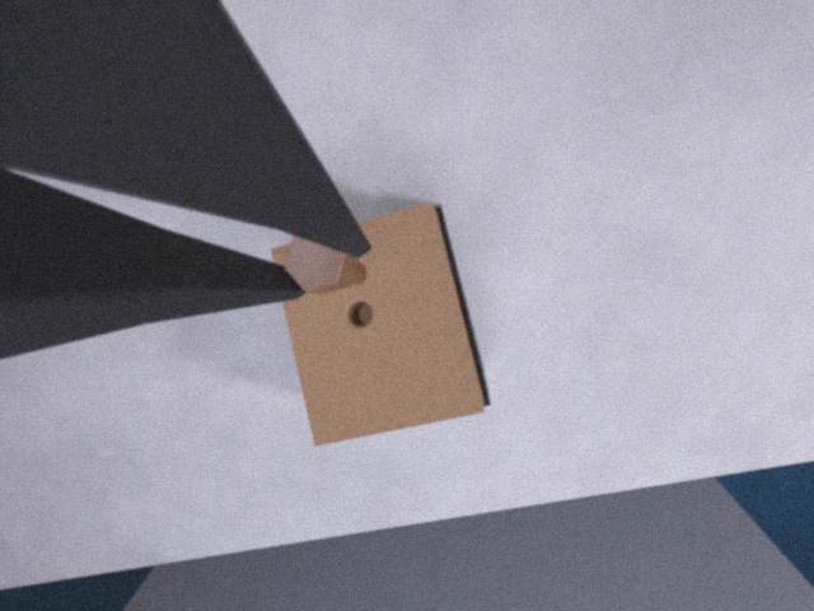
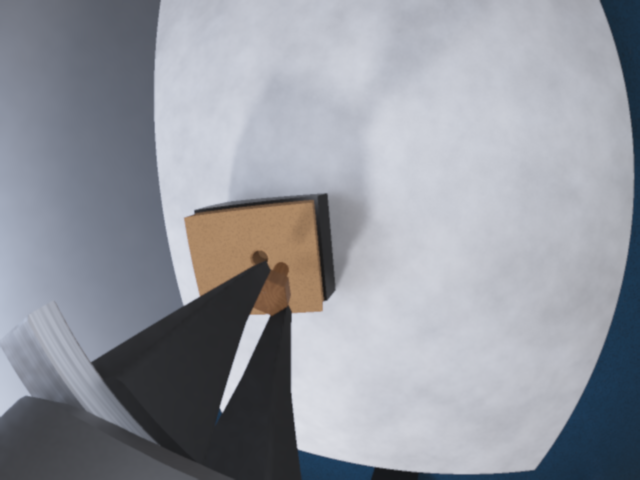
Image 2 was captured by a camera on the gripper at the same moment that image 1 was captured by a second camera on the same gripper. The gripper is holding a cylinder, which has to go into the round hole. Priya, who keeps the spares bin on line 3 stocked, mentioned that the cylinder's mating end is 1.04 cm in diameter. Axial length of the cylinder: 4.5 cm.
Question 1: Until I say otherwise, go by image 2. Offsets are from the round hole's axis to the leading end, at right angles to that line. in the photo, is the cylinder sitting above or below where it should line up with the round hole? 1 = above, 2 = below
2
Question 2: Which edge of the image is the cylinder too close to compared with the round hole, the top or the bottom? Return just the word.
bottom
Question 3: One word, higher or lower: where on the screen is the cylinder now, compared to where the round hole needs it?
lower
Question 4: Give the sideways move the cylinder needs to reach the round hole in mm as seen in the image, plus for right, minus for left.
-17.2 mm
